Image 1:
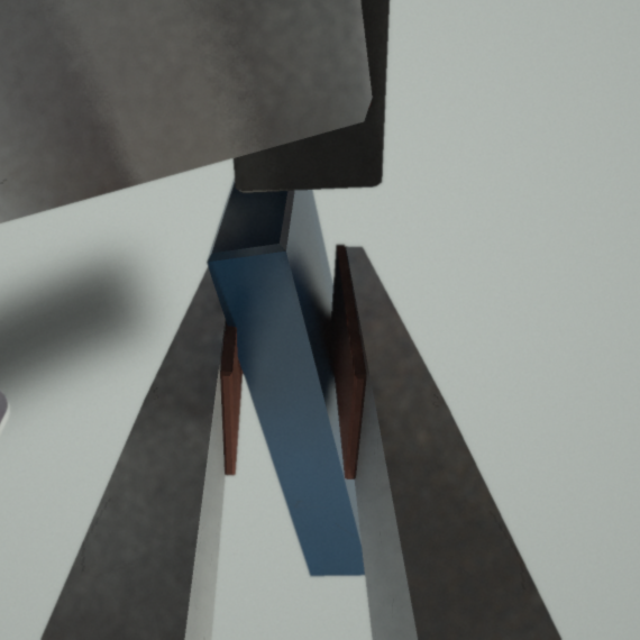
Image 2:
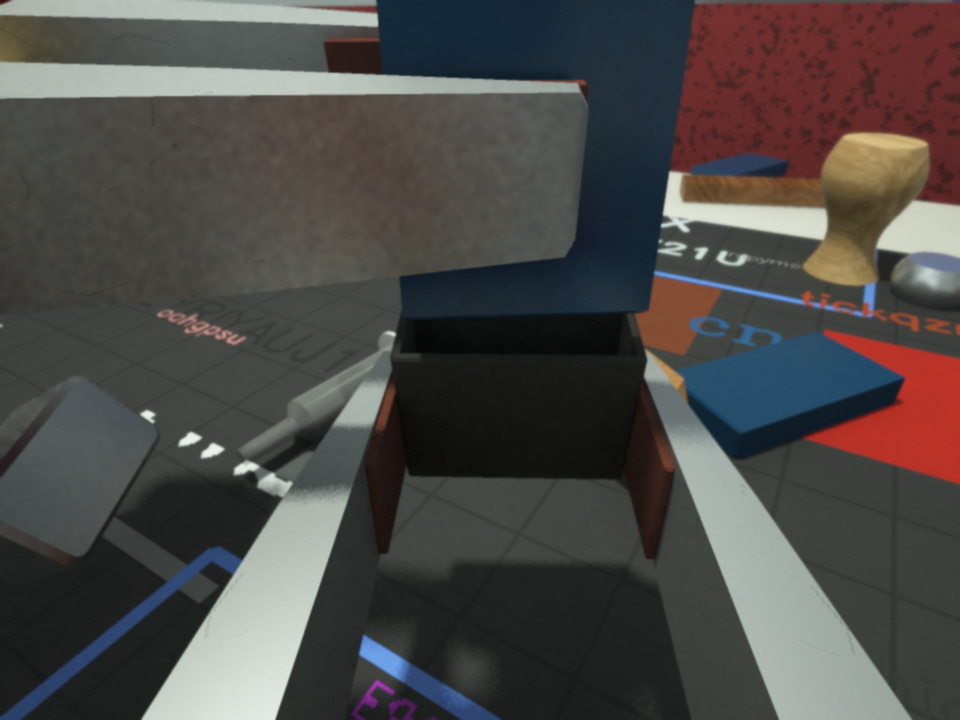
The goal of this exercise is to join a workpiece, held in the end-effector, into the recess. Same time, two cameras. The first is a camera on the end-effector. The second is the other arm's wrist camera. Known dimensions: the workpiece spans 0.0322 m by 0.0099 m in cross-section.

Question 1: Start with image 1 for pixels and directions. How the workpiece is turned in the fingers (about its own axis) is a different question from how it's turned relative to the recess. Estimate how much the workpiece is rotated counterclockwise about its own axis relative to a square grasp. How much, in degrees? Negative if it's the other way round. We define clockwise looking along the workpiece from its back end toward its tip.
+5
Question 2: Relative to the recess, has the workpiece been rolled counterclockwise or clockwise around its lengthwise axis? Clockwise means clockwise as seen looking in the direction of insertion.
Counterclockwise
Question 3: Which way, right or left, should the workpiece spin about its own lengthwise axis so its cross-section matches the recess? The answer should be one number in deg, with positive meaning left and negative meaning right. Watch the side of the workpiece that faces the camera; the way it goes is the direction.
-5
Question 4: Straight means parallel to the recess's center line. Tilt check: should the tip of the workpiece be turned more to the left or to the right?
right
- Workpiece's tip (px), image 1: (259, 189)
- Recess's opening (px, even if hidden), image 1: (303, 126)
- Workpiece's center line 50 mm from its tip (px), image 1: (325, 437)
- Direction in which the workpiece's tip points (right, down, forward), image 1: [-0.24, -0.84, -0.49]
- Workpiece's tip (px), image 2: (522, 303)
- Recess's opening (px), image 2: (517, 328)
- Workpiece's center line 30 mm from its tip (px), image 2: (529, 58)
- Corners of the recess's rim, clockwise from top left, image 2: (410, 304), (624, 305), (637, 355), (399, 353)
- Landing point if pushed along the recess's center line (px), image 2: (520, 353)
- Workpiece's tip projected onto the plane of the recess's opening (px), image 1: (255, 127)
